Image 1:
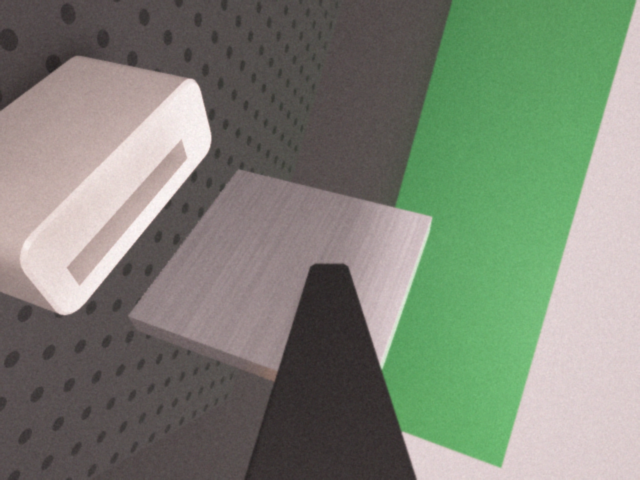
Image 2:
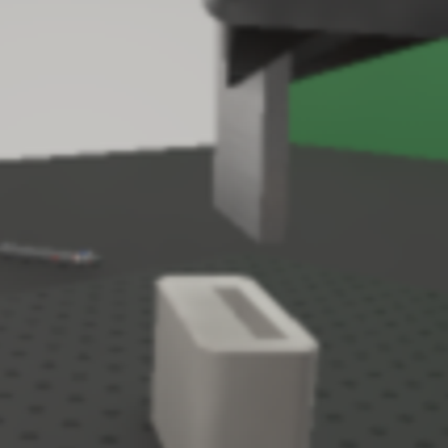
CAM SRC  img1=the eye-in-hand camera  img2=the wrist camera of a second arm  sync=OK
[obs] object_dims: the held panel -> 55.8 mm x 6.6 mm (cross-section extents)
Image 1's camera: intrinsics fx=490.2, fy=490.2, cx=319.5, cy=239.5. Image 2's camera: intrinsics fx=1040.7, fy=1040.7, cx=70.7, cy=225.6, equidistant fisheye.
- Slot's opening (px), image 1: (135, 205)
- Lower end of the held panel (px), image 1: (192, 241)
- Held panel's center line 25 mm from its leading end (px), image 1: (273, 265)
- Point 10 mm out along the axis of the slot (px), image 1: (162, 213)
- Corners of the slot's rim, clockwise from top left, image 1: (181, 138), (187, 158), (79, 286), (66, 267)
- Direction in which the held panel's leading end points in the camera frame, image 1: [-0.93, -0.26, 0.28]
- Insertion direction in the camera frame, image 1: [-0.93, -0.26, 0.25]
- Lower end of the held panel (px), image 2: (246, 222)
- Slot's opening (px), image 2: (246, 310)
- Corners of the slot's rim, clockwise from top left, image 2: (211, 287), (239, 287), (288, 338), (255, 338)
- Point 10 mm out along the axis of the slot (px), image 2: (248, 276)
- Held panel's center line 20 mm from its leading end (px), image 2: (248, 148)
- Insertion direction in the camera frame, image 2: [-0.02, 0.99, 0.17]
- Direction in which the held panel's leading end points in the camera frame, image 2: [0.00, 0.98, 0.18]
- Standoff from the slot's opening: 26.7 mm
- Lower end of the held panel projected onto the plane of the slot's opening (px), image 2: (240, 318)
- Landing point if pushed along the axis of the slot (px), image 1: (113, 217)

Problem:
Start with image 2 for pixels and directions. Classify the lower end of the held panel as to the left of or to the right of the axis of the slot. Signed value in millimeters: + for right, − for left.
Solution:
-1.5

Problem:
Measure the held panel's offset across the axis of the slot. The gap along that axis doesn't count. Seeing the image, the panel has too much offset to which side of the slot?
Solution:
The left

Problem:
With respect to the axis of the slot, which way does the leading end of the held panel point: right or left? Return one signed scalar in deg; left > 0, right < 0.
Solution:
-1

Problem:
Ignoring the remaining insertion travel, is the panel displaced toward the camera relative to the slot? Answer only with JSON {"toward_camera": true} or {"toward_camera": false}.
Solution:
{"toward_camera": true}

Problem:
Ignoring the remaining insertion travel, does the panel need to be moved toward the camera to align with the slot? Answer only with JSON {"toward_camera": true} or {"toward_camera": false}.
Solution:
{"toward_camera": false}

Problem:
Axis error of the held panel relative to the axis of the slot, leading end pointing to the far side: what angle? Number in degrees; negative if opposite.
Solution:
+1

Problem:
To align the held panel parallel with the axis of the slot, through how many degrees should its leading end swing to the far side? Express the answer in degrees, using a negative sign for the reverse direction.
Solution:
-1

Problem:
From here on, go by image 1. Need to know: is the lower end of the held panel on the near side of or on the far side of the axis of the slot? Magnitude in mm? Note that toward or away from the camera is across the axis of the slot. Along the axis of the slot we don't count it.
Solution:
8.2 mm to the near side
